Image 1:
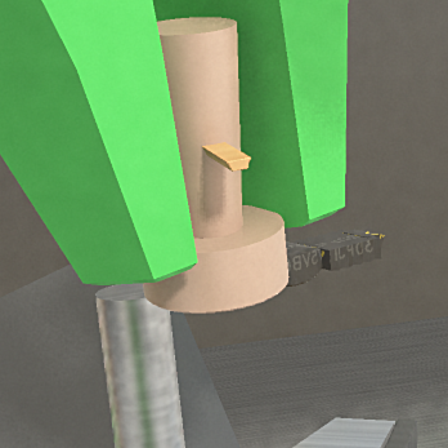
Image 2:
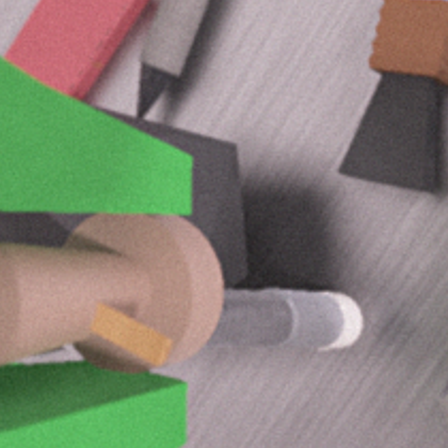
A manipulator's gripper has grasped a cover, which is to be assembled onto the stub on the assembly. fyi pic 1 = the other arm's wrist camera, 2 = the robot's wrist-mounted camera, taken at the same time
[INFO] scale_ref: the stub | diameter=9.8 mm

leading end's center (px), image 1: (217, 286)
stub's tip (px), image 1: (131, 290)
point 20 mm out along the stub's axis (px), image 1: (114, 148)
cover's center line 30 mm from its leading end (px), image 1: (192, 64)
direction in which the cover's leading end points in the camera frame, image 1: [0.04, 0.93, 0.37]
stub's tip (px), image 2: (76, 314)
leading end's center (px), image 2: (154, 287)
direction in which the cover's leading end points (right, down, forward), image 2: [0.56, 0.10, 0.82]
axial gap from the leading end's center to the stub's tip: 1.5 mm
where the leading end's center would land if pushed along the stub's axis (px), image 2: (160, 287)
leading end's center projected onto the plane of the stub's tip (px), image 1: (218, 296)
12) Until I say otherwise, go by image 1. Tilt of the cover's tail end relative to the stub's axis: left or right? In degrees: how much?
left, 1 degree
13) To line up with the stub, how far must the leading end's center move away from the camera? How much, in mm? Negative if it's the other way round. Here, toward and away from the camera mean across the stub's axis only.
+8.3
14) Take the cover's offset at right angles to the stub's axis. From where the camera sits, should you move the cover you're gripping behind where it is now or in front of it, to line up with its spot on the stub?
Behind
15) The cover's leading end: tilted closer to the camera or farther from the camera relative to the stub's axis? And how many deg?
farther, 7 degrees
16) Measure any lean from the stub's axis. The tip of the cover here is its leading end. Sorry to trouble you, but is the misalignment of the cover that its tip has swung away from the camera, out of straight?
Yes
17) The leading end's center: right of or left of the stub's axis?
right
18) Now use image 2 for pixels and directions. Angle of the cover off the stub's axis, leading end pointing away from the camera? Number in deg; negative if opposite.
+5
